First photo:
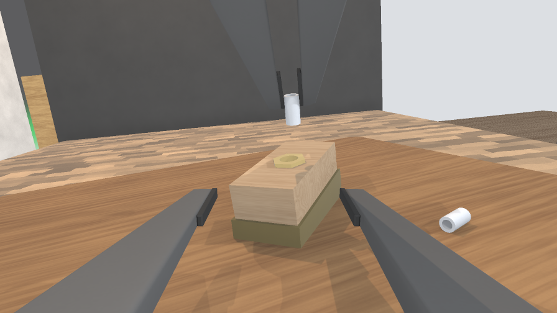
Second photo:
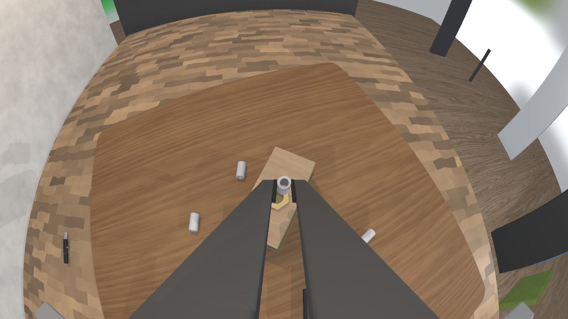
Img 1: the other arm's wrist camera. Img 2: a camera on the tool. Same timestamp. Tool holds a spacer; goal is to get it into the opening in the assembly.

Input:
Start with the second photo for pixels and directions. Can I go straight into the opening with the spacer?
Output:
Not yet. Swing the spacer's tail end 2.2 degrees left and 4.5 degrees away from the camera, pivoting on its tip. Shift the spacer 0.52 cm left. Then slide it straight in.
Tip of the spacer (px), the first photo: (293, 123)
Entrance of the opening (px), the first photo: (288, 158)
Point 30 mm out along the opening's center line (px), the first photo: (282, 109)
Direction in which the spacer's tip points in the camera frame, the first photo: [0.09, 0.92, 0.38]
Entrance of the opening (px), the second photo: (276, 196)
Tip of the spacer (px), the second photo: (283, 188)
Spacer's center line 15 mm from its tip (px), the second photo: (284, 183)
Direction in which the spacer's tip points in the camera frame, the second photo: [-0.04, 0.37, 0.93]
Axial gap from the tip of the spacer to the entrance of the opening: 2.13 cm
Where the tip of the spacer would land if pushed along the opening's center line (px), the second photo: (283, 197)
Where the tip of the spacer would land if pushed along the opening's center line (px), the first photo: (297, 157)
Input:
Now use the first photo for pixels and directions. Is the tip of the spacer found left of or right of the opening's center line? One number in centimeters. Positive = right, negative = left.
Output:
+0.53
